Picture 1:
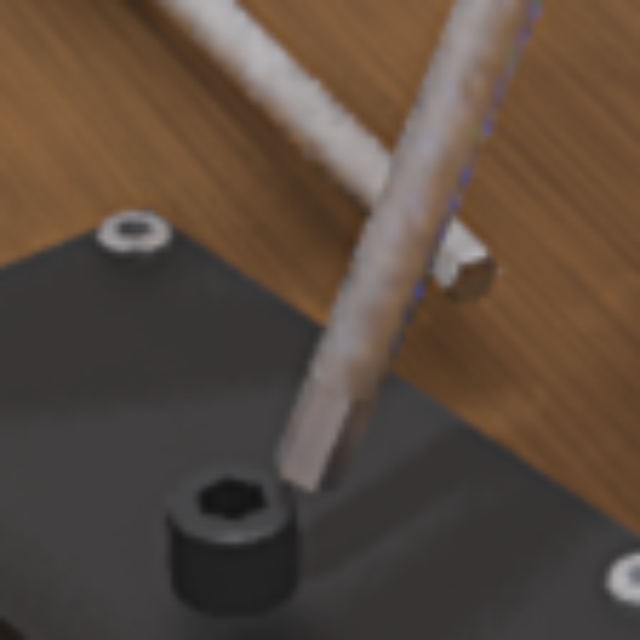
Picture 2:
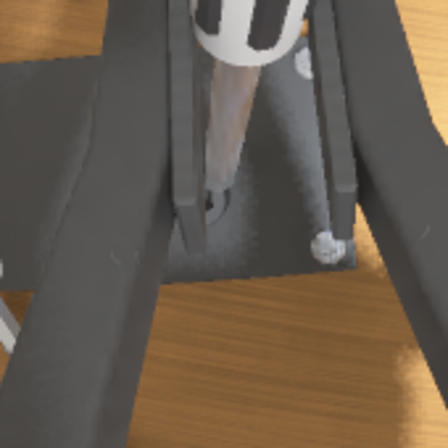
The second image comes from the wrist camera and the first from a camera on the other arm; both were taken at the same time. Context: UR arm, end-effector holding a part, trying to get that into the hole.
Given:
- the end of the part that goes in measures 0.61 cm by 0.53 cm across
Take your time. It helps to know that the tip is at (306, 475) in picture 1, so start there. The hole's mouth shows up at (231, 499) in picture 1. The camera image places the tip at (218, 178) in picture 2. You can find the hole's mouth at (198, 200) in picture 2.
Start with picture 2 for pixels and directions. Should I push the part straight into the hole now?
Not yet. Tilt the part's back end 8.5° left and 18.7° down in the image, pivoting on its tip. Shift the part 4 mm left and 5 mm down in the image. Then slide it straight in.
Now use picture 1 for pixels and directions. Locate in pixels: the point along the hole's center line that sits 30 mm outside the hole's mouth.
(215, 187)
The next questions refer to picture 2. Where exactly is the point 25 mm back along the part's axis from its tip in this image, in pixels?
(223, 146)
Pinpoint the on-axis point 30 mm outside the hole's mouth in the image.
(174, 221)
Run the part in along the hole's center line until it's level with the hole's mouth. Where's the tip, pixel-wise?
(220, 177)
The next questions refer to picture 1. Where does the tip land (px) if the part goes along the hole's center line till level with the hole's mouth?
(307, 505)
